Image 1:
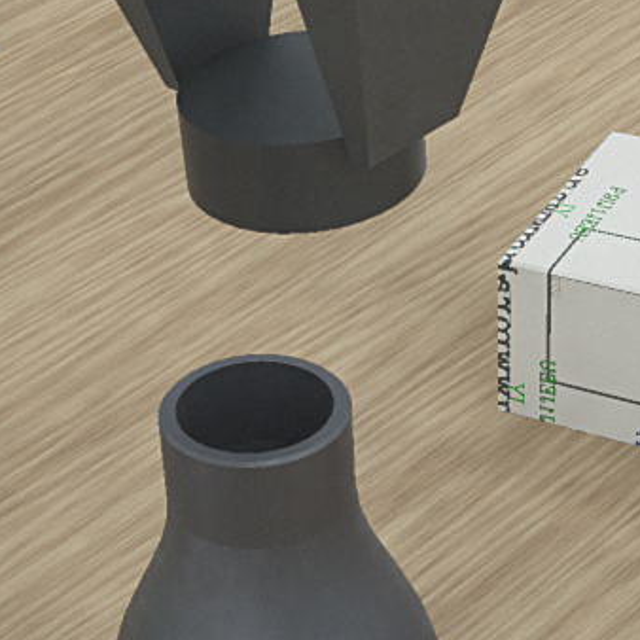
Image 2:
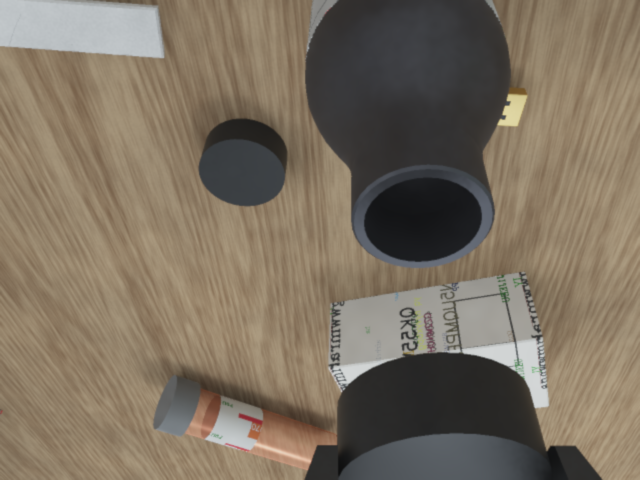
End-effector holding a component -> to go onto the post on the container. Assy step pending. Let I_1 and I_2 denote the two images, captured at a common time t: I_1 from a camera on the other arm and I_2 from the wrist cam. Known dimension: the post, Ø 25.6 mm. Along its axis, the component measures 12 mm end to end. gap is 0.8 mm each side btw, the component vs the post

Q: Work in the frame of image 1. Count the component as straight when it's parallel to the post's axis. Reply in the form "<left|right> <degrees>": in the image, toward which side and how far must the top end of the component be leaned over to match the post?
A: right 2
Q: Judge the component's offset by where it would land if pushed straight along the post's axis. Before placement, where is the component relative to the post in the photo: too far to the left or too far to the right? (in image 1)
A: It's too far to the right.
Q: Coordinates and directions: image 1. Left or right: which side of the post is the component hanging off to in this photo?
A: right
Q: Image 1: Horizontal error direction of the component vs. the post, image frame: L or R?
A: R
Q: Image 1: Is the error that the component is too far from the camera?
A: Yes
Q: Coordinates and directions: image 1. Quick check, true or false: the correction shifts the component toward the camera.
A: True
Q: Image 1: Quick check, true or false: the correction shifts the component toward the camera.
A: True
